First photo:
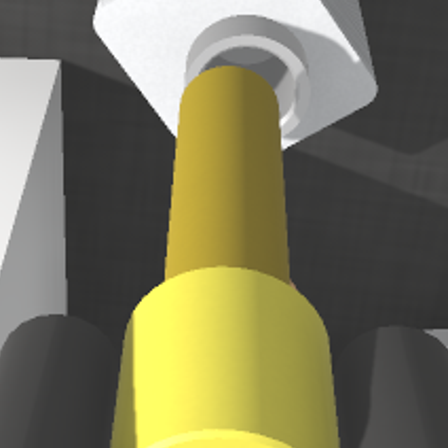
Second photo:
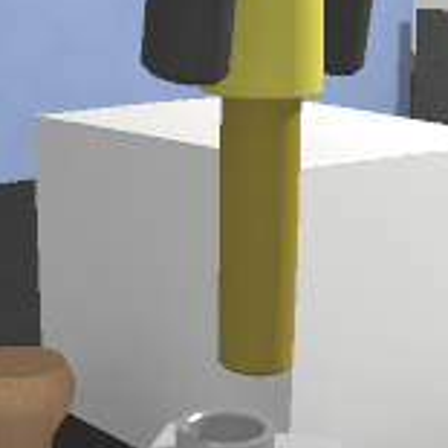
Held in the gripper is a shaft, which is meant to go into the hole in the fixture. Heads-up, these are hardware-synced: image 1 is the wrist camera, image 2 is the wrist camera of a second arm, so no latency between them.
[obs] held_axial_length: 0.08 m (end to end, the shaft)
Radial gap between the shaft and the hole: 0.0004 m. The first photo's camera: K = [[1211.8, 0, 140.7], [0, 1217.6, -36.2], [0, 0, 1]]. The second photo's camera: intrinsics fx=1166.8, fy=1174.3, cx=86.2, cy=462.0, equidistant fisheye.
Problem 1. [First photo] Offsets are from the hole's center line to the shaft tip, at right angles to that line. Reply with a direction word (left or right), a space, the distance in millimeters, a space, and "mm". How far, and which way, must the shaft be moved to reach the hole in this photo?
right 2.9 mm

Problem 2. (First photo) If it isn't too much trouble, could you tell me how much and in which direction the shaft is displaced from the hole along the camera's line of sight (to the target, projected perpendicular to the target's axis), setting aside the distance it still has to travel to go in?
5.4 mm toward the camera
